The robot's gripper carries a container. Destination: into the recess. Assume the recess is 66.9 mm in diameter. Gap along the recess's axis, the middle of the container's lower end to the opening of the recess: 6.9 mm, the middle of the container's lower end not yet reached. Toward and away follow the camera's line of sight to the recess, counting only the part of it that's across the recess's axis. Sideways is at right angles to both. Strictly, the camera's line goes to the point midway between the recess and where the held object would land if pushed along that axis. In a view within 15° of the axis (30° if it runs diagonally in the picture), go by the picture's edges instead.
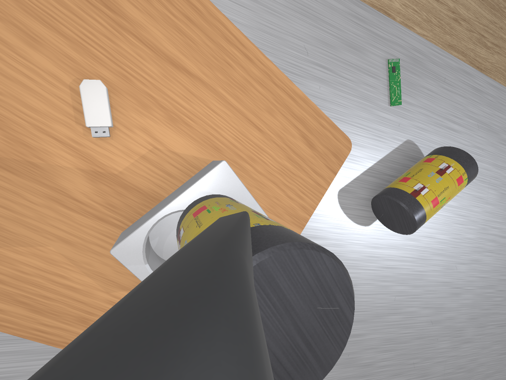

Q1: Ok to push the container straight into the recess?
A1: Not yet. Shift the container 28.7 mm left and 6.8 mm away from the camera. Then push it straight in.
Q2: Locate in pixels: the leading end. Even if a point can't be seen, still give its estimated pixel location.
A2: (214,230)
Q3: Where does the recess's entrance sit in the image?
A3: (185,248)
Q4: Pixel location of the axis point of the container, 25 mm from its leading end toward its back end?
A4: (220,238)
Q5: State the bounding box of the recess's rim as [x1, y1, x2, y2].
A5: [145, 211, 222, 284]
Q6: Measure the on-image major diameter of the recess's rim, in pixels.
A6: 79 px
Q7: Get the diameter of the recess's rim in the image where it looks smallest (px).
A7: 70 px
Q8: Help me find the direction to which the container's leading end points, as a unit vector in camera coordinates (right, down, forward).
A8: [-0.36, -0.12, 0.93]
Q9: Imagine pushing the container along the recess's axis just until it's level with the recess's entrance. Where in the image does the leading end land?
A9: (212,228)
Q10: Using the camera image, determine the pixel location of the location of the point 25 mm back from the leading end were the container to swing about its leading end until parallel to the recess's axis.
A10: (220,238)
